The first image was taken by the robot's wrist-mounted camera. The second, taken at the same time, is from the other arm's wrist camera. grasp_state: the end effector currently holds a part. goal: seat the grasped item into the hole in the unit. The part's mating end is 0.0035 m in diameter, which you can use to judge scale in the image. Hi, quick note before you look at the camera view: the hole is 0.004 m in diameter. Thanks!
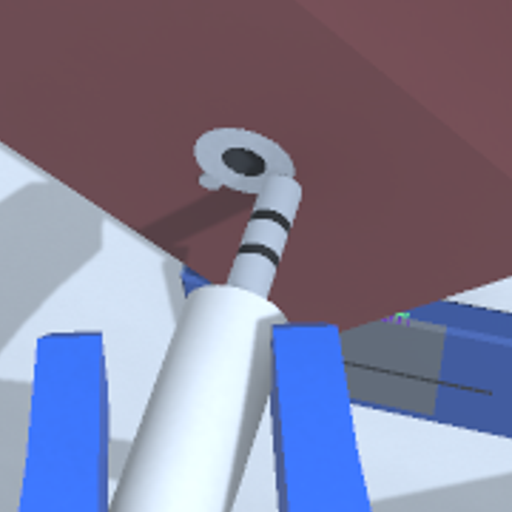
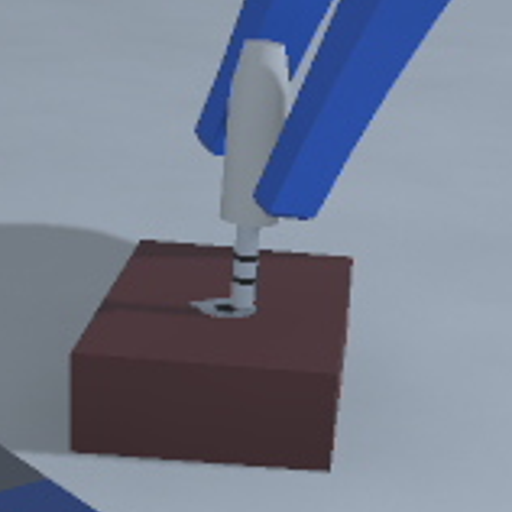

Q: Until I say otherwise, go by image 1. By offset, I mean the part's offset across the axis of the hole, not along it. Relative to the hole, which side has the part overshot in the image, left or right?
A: Right

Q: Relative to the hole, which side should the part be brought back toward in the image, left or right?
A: Left

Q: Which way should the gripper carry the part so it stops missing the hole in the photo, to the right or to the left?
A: It should carry it to the left.

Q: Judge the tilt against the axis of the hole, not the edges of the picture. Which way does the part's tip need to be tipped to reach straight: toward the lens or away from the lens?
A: Toward the lens, by 2.8°.

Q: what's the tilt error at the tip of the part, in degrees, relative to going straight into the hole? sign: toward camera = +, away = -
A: -2.8°
